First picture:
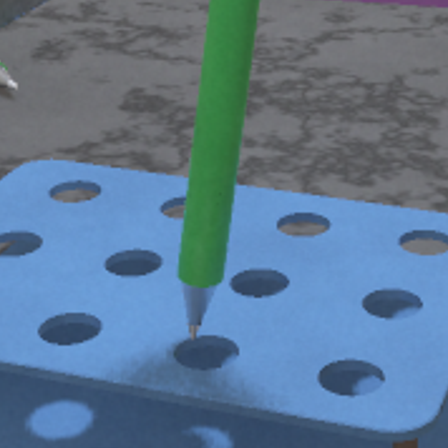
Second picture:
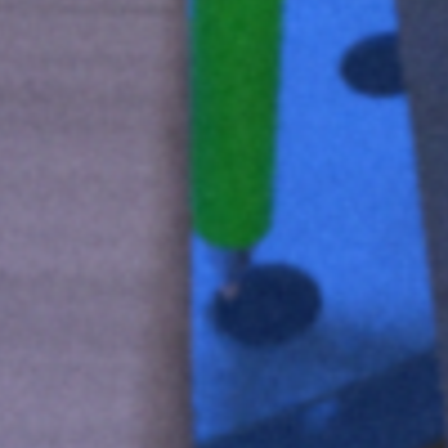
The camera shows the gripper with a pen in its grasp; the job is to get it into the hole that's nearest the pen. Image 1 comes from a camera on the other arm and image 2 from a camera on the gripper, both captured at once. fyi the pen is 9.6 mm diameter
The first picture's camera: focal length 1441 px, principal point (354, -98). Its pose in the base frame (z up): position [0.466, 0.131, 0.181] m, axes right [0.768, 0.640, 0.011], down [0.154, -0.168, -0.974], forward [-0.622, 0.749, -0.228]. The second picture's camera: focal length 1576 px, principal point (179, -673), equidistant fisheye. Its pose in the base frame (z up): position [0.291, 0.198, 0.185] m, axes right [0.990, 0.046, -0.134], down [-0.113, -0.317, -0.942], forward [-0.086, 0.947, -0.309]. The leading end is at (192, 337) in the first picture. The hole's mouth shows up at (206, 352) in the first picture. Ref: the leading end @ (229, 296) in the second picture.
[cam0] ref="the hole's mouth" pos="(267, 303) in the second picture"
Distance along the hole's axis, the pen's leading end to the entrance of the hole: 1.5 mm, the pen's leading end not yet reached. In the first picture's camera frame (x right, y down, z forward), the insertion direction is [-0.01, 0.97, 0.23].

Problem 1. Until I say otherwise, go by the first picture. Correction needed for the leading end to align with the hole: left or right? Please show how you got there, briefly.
Leading end at (192, 337), hole at (206, 352)
Gap along the axis ≈ 1.5 mm
Pushed straight in, it lands at (192, 344)
Its miss has a component of 13.8 px left
Scale that way ≈ 4.89 px/mm
Offset = 13.8 / 4.89 = 2.8 mm
Final answer: right
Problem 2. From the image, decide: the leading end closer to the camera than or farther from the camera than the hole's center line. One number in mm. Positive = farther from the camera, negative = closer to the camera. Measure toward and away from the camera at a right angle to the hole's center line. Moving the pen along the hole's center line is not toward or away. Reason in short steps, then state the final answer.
The first picture: leading end at (192, 337), hole at (206, 352)
The second picture: leading end at (229, 296), hole at (267, 303)
Let g be the gap along the axis, d the offset away from the first picture's camera, and s the offset to the right in the first picture
s ≈ -2.8 mm
In the first picture it looks 3.0 mm out along the axis: 0.86 g + 0.51 d = 3.0
In the second picture it looks -4.3 mm across the axis (right is positive): -0.62 d + 0.79 s = -4.3
Solving: g = 1.5 mm, d = 3.4 mm
Final answer: 3.4
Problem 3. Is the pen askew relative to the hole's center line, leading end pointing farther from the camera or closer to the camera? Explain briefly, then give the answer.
If it were straight, the pen would be seen about 60° from end-on
It's seen about 56° from end-on
Its tail end leans 60 - 56 = 4° closer to the camera, so its leading end points farther from the camera
Final answer: farther
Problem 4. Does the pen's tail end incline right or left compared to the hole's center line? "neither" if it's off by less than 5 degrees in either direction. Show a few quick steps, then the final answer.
Leading end at (192, 337)
50 mm back along its center line: (219, 119)
If it were straight, that would be at (188, 111)
The difference has a component of 30.9 px right
At about 5.08 px/mm, that's 30.9 / 5.08 = 6.1 mm
Its tail end leans asin(6.1 / 50) = 7° that way, so its leading end points left
Final answer: right
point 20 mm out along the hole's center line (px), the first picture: (205, 263)
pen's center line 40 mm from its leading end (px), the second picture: (236, 65)
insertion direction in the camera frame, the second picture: [0.13, 0.94, 0.31]
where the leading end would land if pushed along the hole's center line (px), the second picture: (230, 303)
